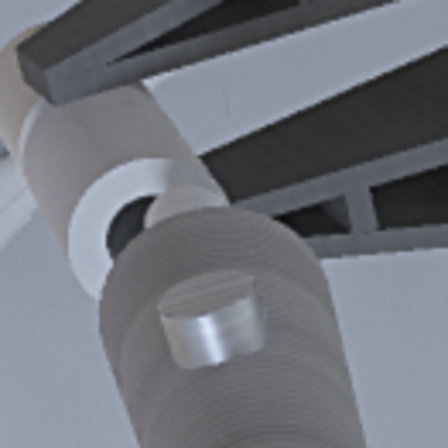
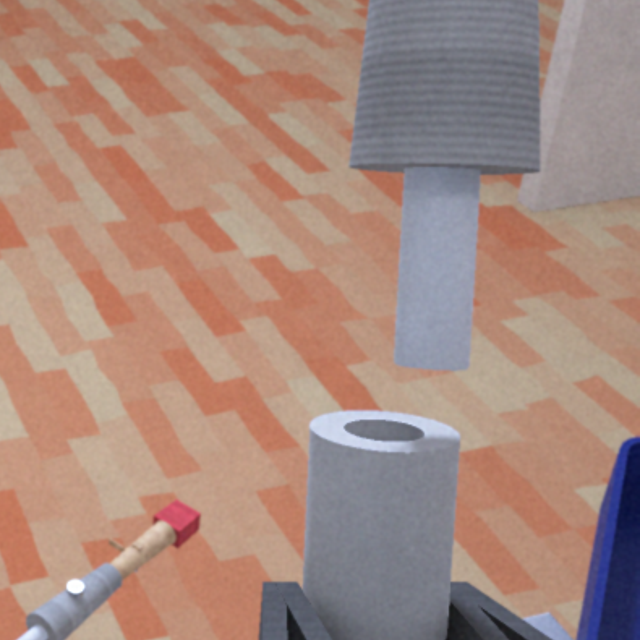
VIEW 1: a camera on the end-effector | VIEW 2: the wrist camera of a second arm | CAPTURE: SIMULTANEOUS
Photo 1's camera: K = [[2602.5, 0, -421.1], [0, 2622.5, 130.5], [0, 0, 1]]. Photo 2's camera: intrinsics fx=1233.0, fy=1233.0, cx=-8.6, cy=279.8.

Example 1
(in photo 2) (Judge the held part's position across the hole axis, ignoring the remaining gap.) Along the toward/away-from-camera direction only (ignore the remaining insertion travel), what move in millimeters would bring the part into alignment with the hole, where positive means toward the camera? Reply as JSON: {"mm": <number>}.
{"mm": -1}
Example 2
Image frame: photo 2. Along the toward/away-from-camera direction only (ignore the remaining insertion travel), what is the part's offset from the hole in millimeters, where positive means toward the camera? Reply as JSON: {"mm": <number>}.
{"mm": 1}
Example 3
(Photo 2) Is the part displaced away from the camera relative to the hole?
No
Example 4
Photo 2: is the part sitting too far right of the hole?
yes
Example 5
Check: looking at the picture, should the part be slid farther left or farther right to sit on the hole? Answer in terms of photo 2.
Farther left
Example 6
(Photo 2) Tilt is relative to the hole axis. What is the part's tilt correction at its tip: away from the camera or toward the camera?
The tip needs 8° away from the camera.
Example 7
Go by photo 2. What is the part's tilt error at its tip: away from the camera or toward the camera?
The tip is off by 8° toward the camera.
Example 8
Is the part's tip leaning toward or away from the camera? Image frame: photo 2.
It's leaning toward the camera.
